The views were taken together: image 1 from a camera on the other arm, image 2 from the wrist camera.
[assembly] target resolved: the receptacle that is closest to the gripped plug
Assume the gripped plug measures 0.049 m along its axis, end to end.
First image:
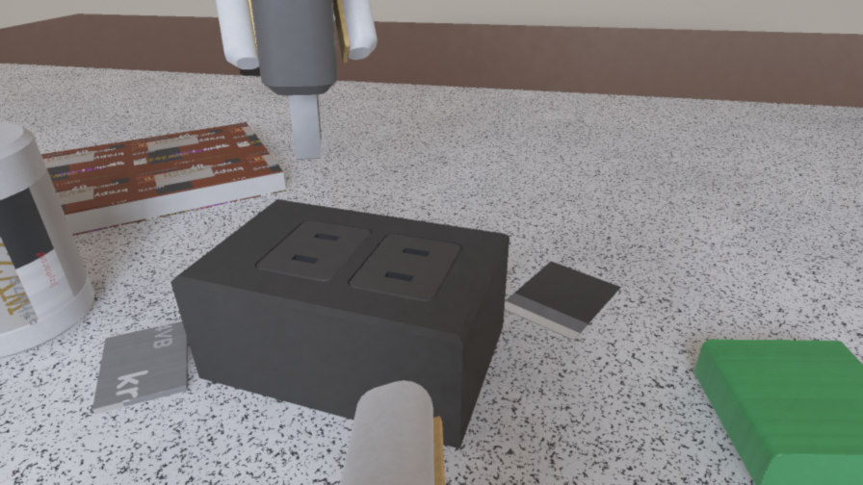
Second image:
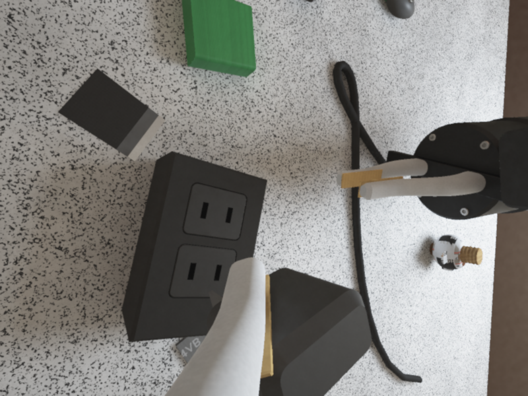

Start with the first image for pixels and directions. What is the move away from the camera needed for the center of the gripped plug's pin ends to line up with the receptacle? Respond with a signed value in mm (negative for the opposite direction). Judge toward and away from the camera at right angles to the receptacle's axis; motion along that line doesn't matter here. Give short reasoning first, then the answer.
The first image: tip at (309, 149), receptacle at (316, 247)
The second image: tip at (228, 290), receptacle at (205, 272)
Let g be the gap along the axis, d the offset away from the first image's camera, and s the offset to the right in the first image
s ≈ 1.5 mm
In the first image it looks 25.6 mm out along the axis: 0.87 g + 0.5 d = 25.6
In the second image it looks 0.6 mm across the axis (down is positive): 0.87 d - 0.49 s = 0.6
Solving: g = 28.5 mm, d = 1.5 mm
Final answer: -1.5
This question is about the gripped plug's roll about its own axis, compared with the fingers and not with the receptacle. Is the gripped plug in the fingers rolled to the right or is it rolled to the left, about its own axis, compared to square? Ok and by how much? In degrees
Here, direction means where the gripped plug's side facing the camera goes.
7 degrees left
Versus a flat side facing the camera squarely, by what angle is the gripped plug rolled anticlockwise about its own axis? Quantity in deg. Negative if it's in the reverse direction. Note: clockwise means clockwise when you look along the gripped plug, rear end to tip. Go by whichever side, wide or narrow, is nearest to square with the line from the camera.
-3
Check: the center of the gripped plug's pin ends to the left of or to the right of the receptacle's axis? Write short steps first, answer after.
Tip at (309, 149), receptacle at (316, 247)
Gap along the axis ≈ 28.6 mm
Pushed straight in, it lands at (321, 244)
Its miss has a component of 5.5 px to the right
Scale that way ≈ 3.58 px/mm
Offset = 5.5 / 3.58 = 1.5 mm
Final answer: right
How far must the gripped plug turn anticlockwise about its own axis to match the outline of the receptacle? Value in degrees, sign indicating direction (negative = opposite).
-28
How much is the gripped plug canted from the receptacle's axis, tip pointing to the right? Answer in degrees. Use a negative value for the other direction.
-2
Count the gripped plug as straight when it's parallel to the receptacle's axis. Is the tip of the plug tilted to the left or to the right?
The tip is tilted to the left.
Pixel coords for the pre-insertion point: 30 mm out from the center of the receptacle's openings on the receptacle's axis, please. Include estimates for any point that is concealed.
(303, 146)
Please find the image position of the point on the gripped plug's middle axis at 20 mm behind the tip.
(301, 71)
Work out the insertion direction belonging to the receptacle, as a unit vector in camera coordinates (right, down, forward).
[0.01, 0.86, 0.50]
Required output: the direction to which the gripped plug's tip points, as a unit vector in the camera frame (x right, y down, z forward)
[-0.02, 0.86, 0.51]
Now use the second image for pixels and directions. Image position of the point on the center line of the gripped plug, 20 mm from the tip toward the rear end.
(257, 309)
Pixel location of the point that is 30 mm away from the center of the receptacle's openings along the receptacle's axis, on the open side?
(235, 293)
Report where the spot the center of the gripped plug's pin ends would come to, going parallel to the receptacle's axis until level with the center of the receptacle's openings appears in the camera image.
(200, 270)
